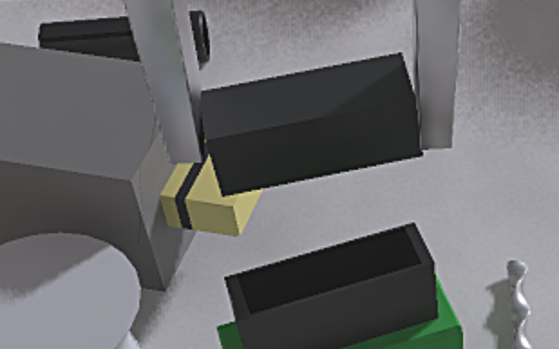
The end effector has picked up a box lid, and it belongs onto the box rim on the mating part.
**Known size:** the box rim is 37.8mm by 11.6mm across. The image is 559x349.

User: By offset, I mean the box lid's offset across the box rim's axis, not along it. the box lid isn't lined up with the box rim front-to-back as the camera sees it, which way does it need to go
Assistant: forward, toward the camera
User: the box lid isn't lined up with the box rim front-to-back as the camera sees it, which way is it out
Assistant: back, away from the camera
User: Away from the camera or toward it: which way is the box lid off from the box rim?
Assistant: away
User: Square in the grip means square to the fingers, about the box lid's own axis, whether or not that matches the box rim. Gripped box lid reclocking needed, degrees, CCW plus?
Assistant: -7°
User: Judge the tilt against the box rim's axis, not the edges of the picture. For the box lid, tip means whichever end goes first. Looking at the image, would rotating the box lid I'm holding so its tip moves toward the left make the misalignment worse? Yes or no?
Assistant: No
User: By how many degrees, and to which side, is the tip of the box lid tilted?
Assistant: 2° to the right
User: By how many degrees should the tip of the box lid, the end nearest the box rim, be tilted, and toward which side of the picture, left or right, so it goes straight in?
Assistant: 2° to the left
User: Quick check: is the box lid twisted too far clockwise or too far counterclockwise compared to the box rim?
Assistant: clockwise
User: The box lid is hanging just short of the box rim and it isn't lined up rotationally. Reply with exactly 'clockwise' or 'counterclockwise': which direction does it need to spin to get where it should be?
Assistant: counterclockwise
